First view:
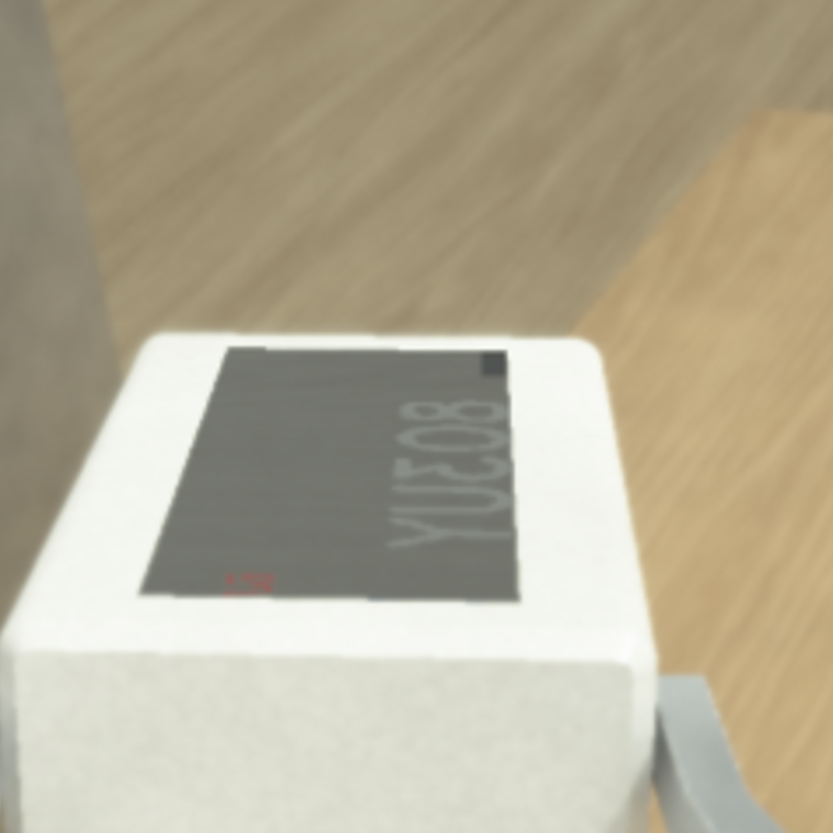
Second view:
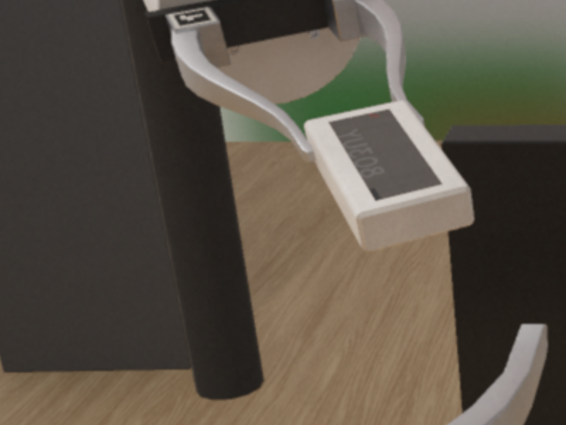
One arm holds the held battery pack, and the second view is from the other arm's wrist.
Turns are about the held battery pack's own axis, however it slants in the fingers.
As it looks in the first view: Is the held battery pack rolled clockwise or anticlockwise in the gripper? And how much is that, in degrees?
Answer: 0°
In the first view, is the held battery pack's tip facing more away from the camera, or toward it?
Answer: Away
